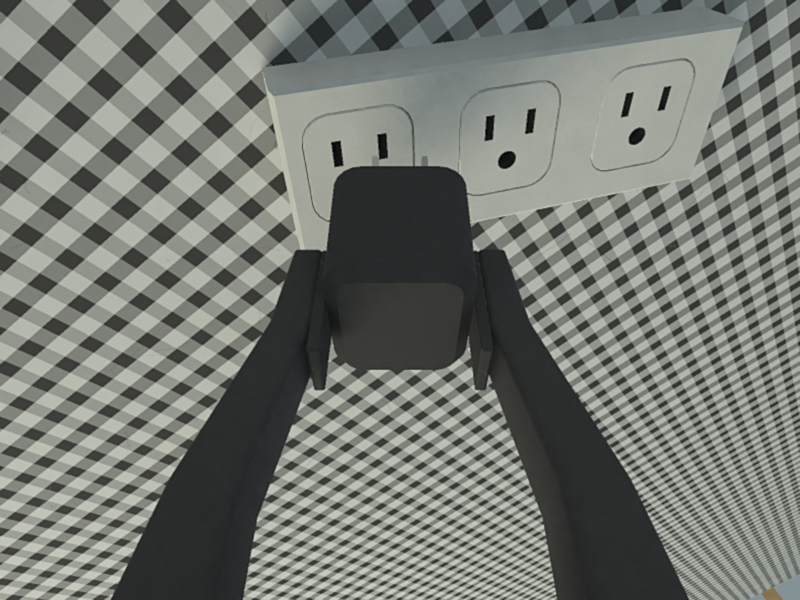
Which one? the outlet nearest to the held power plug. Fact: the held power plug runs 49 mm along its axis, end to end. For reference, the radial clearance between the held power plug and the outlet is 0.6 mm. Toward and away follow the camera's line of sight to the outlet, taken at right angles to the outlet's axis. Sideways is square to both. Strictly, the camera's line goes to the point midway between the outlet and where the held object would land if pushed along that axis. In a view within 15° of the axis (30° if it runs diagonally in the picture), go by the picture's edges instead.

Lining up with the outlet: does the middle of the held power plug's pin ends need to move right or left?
left
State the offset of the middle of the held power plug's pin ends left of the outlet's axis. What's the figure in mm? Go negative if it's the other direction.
-7
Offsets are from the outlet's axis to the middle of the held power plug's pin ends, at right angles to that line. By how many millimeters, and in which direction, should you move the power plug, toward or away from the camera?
3 mm toward the camera
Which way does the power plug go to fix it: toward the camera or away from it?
Toward the camera, 3 mm.
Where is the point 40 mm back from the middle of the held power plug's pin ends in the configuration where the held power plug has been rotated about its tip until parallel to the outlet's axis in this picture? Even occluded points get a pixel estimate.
(450, 268)
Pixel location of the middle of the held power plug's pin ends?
(400, 180)
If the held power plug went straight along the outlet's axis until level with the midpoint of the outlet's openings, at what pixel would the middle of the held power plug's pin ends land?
(390, 164)
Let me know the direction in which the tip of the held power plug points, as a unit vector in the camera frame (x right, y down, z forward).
[0.00, -0.79, 0.61]
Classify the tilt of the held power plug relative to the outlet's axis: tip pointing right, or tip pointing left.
right
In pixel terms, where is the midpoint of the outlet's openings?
(362, 167)
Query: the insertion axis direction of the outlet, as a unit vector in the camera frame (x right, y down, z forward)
[-0.27, -0.63, 0.73]
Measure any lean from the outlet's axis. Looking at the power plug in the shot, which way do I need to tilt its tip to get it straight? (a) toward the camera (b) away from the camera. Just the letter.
b
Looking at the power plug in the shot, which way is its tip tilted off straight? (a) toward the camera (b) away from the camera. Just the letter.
a
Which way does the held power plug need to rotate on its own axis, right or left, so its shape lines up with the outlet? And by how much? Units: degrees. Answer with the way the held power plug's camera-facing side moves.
left, 1 deg
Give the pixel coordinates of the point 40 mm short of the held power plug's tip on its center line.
(400, 297)
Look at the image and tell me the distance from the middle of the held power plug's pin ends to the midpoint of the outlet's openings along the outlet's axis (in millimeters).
10 mm
